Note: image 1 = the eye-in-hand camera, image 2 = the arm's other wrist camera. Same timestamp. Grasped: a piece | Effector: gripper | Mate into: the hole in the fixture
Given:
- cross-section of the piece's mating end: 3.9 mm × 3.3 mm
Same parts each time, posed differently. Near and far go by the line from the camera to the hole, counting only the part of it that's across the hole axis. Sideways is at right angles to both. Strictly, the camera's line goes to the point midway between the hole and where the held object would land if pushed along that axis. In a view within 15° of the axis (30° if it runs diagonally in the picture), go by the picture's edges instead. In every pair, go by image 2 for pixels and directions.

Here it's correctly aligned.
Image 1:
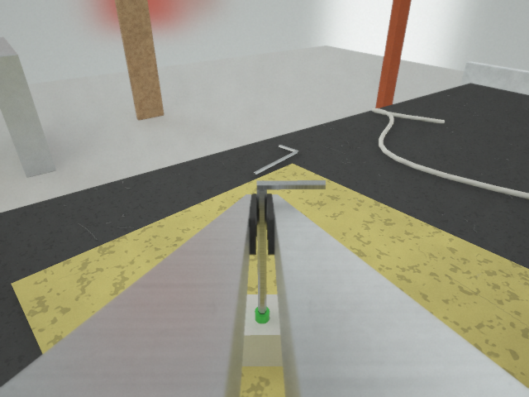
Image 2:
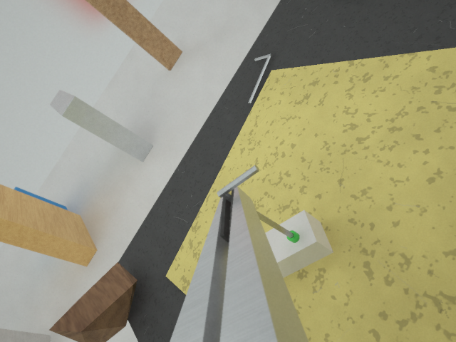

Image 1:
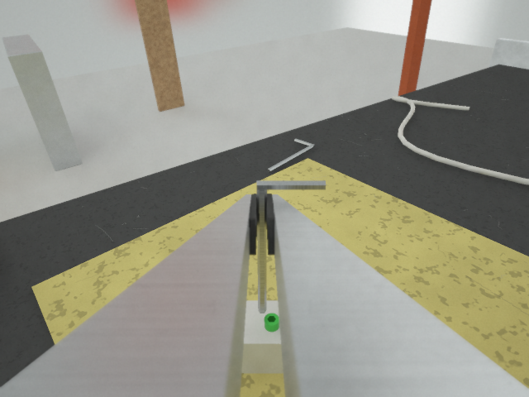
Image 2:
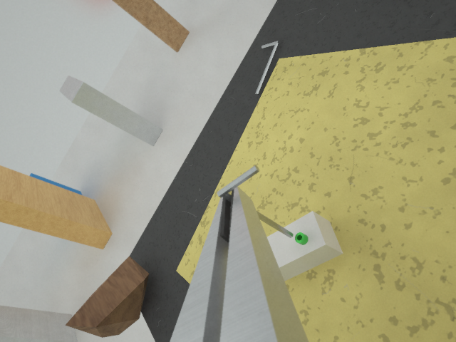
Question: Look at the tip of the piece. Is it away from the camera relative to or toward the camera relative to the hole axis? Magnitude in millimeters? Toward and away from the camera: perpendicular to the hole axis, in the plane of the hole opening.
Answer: away, 5.4 mm
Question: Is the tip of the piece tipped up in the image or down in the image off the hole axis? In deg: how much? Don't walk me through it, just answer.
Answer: down, 3°
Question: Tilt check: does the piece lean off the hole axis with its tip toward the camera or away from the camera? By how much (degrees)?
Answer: 0°
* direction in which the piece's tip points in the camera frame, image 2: [0.65, 0.45, 0.61]
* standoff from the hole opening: 1.7 mm

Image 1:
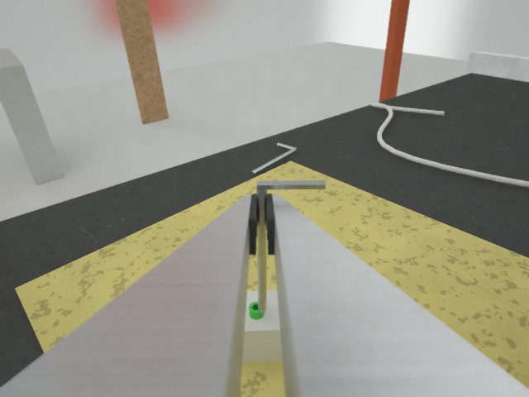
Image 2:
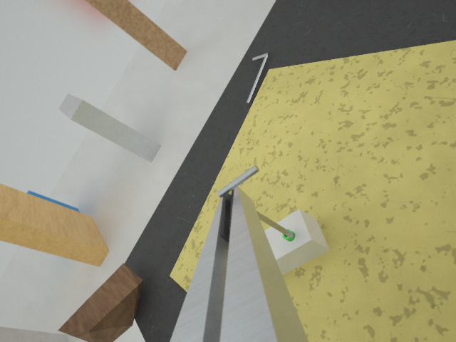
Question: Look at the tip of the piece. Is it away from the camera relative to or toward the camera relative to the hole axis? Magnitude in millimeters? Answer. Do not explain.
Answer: toward, 3.8 mm
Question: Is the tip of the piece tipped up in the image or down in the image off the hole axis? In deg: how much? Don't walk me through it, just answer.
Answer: down, 2°
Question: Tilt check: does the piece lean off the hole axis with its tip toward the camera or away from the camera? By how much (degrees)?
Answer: away, 1°
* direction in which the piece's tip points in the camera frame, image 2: [0.65, 0.45, 0.61]
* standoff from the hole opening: 0.2 mm

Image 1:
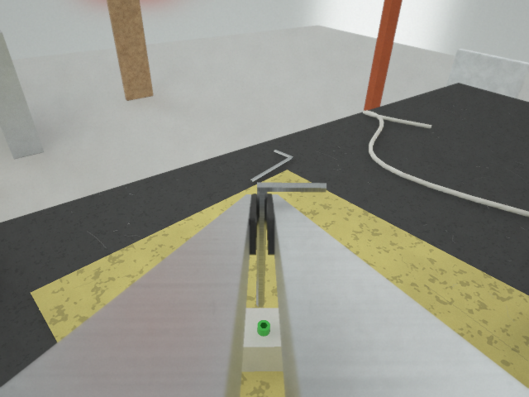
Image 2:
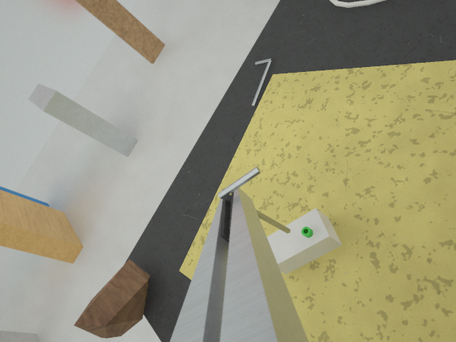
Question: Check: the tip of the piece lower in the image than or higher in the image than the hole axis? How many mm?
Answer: lower, 6.3 mm
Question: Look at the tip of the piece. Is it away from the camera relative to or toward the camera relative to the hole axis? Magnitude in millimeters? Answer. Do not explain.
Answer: toward, 5.2 mm
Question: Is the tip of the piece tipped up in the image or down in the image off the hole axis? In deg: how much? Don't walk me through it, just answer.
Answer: up, 1°
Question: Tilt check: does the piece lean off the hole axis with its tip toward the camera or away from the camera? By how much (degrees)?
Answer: away, 1°
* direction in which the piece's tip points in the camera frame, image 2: [0.63, 0.41, 0.66]
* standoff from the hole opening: 26.2 mm
